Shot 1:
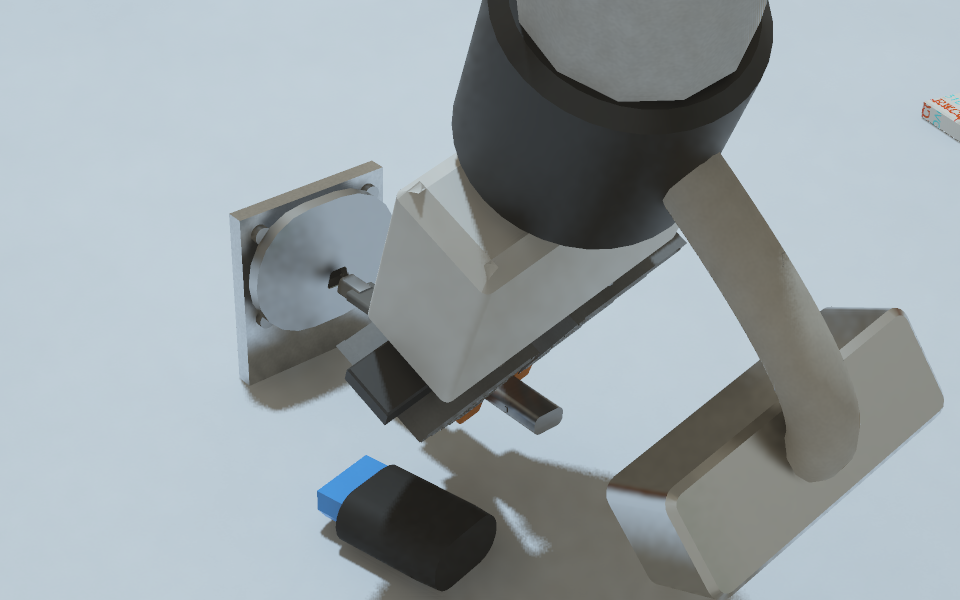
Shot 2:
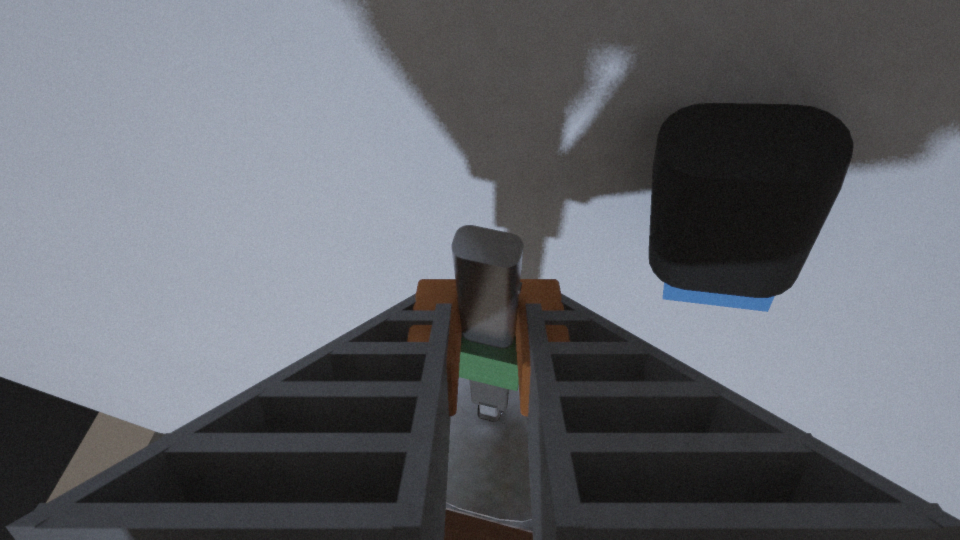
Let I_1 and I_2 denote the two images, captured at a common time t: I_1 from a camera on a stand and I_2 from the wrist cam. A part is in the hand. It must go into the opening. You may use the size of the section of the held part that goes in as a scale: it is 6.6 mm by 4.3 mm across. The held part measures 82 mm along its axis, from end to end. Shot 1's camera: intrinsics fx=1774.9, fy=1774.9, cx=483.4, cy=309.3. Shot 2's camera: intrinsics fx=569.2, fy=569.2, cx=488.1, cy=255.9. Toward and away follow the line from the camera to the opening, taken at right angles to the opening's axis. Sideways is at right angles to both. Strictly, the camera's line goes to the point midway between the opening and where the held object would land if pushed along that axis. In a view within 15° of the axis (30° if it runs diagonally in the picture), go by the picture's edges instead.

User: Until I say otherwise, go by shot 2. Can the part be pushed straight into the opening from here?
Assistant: Yes. It's lined up and straight, so push it straight in.
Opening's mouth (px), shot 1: (338, 277)
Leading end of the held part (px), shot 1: (346, 282)
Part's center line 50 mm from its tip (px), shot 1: (464, 363)
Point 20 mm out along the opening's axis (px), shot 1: (383, 308)
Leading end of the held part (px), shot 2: (489, 407)
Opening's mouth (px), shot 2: (489, 410)
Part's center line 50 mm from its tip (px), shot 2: (488, 334)
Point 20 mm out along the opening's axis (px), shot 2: (489, 388)
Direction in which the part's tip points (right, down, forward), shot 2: [0.01, 0.50, 0.87]
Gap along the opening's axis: 3.6 mm
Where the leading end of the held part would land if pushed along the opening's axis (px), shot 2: (489, 411)
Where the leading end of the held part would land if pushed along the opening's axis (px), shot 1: (338, 276)
